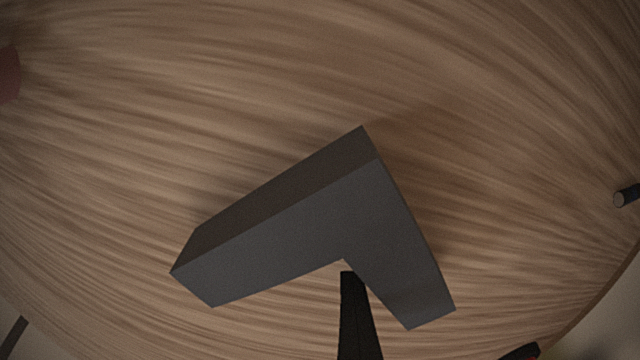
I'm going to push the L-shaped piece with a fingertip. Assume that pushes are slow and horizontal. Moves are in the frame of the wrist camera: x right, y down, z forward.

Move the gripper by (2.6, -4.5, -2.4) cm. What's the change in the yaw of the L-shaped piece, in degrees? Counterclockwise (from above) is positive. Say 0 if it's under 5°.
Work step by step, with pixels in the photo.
The push goes from (350, 274) to (416, 193).
In the photo, it goes mostly up.
The center of mass is at (332, 245). Projected to the push's height, it's at (331, 232).
The push's line passes right of the center of mass.
Pushing up, right of the center of mass, turns it counterclockwise.
Answer: 41

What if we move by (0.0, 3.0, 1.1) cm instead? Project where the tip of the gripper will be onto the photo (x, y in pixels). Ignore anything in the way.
(347, 311)

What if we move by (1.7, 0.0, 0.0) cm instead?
(382, 272)
